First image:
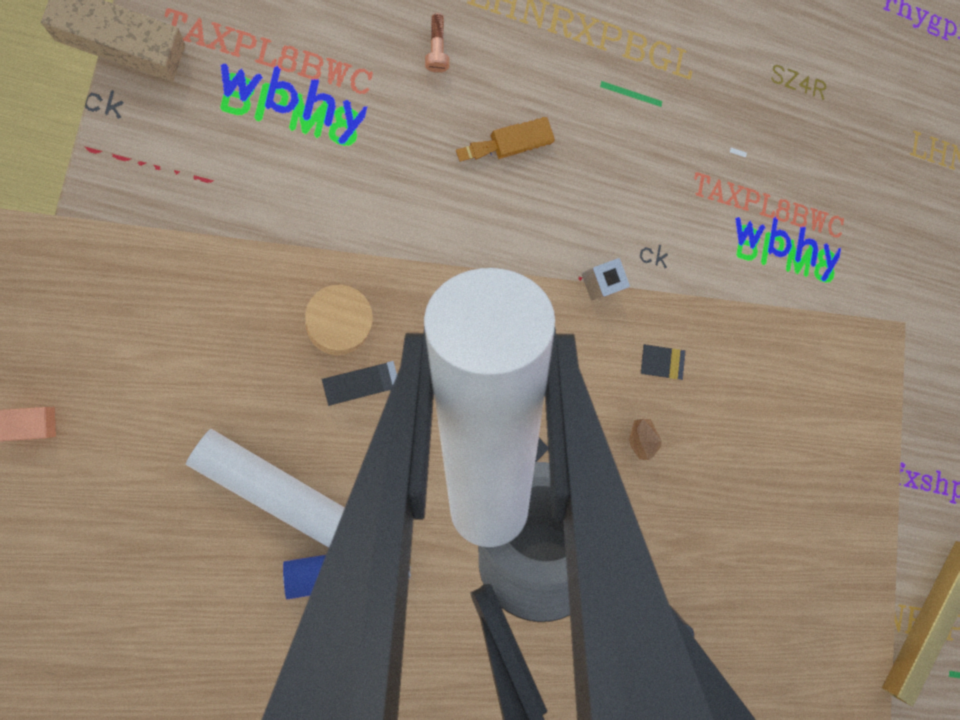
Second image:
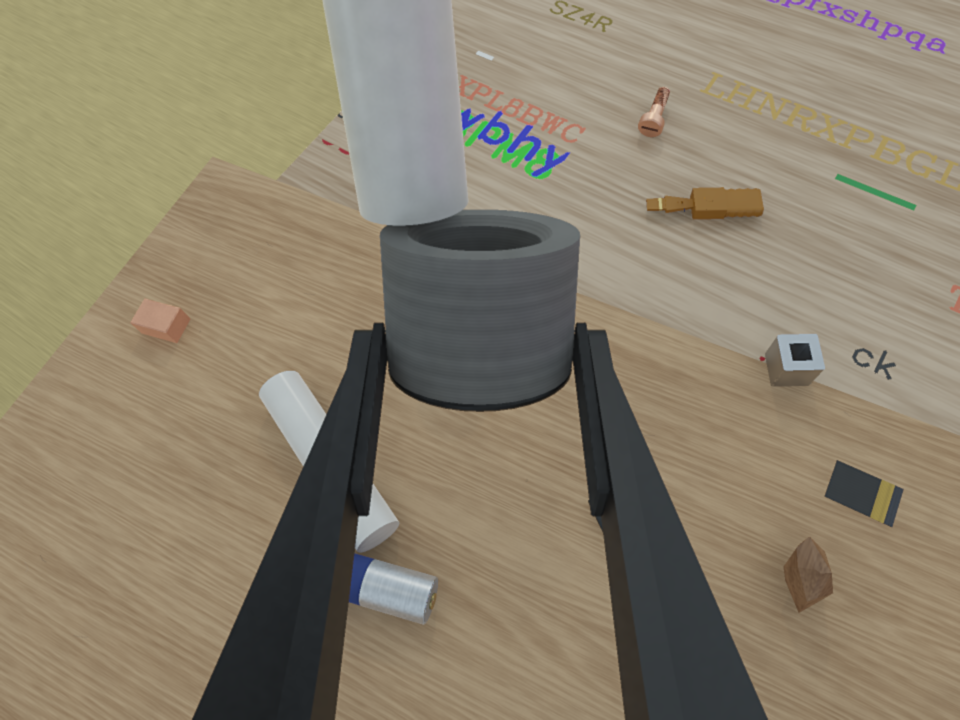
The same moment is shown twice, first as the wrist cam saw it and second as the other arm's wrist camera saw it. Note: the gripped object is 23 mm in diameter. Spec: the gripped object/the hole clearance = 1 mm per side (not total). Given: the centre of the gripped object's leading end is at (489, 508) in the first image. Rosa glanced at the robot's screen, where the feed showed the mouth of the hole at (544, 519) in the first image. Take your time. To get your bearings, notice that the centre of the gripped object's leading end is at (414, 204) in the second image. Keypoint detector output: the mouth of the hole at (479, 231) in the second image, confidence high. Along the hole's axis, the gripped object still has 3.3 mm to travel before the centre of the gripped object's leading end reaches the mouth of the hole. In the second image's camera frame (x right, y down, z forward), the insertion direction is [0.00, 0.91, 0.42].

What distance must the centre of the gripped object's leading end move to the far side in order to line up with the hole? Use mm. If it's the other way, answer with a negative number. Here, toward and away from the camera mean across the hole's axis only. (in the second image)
-9.8
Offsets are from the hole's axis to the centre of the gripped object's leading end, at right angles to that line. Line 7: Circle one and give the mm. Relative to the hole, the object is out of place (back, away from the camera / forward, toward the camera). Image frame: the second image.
Back, away from the camera, 9.8 mm
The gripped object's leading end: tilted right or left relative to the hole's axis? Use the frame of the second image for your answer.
right
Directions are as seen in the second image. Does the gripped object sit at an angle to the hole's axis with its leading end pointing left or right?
right
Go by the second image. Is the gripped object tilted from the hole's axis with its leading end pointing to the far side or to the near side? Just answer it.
far side
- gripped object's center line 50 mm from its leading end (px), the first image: (489, 435)
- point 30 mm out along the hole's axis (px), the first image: (551, 465)
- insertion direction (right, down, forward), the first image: [0.01, 0.65, 0.76]
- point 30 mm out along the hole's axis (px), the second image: (479, 68)
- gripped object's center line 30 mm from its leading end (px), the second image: (394, 50)
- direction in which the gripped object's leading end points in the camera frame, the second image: [0.07, 0.84, 0.54]
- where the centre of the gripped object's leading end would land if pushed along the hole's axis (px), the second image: (414, 220)
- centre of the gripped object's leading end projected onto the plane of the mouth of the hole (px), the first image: (489, 514)
